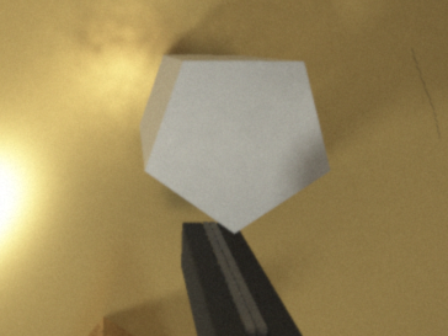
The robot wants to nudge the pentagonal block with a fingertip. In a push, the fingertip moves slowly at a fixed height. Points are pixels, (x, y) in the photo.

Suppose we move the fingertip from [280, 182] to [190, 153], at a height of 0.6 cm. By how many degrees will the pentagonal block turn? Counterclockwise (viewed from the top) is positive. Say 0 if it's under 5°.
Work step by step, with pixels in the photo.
In the photo, it goes mostly left.
The center of mass is at [215, 120]. Projected to the push's height, it's at [204, 110].
The push's line passes below the center of mass.
Pushing left, below the center of mass, turns it clockwise.
Answer: -36
